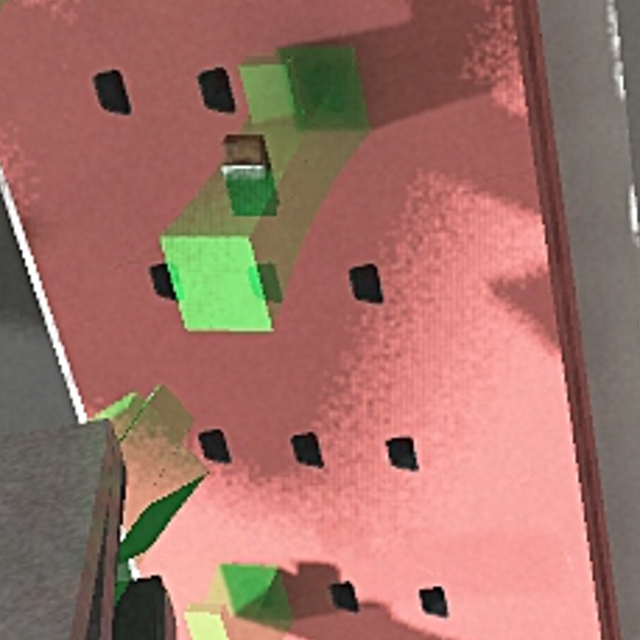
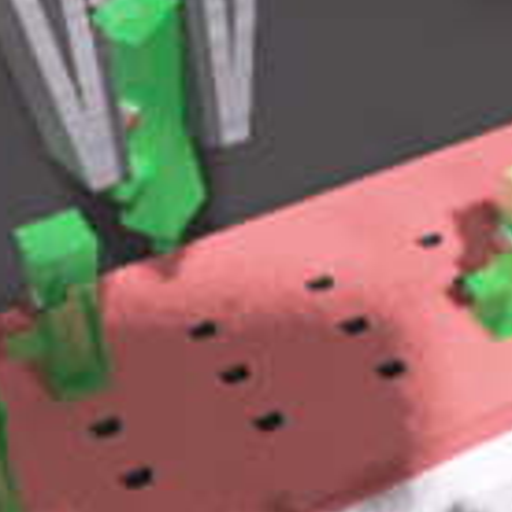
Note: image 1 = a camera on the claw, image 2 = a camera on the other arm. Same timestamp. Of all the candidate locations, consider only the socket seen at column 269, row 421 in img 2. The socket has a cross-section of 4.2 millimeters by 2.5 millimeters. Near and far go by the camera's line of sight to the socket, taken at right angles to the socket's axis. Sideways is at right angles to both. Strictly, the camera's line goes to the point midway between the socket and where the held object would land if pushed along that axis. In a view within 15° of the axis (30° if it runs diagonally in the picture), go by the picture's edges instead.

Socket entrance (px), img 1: [166, 281]
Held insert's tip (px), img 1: [169, 406]
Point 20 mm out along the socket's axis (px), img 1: [83, 422]
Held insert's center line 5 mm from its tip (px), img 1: [144, 445]
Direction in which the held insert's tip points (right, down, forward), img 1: [0.22, -0.48, 0.85]
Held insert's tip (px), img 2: [169, 242]
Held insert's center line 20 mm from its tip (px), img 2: [147, 116]
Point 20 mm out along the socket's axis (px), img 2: [274, 324]
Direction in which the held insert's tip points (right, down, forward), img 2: [0.07, 0.55, 0.83]
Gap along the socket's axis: 27.2 mm
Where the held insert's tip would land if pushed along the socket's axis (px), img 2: [175, 382]
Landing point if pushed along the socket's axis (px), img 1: [275, 209]
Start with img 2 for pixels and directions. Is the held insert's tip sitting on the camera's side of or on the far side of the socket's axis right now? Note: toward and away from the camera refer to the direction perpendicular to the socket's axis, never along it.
Far side
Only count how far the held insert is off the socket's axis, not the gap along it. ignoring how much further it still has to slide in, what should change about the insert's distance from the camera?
make it closer
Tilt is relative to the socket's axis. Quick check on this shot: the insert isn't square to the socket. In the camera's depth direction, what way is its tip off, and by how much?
Away from the camera, 3°
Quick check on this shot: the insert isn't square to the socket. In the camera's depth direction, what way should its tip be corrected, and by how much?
Toward the camera, 3°
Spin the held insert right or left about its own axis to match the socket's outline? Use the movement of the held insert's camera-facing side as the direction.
Left
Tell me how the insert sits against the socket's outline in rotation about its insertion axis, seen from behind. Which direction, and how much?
Counterclockwise, 31 degrees
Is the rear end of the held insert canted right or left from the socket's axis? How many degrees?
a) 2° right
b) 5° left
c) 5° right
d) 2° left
b
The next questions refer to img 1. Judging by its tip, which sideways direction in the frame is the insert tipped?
Right
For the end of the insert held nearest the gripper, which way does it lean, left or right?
left
